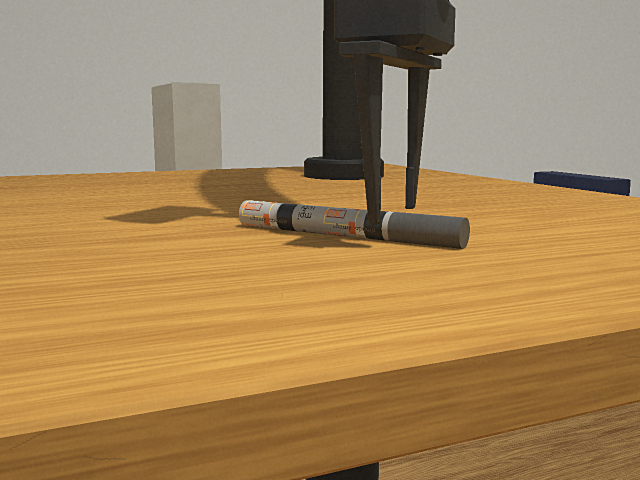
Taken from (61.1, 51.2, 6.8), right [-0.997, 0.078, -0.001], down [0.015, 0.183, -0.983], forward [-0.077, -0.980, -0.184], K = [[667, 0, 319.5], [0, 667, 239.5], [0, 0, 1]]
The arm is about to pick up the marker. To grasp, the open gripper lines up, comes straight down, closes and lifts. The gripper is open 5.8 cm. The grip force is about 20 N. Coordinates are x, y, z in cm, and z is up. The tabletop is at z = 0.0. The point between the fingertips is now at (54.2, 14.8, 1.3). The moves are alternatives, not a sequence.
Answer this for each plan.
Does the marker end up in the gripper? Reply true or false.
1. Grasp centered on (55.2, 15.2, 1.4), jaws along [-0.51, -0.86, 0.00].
false
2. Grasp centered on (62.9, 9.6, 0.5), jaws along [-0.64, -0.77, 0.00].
false
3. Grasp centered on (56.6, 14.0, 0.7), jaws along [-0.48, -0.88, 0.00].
true
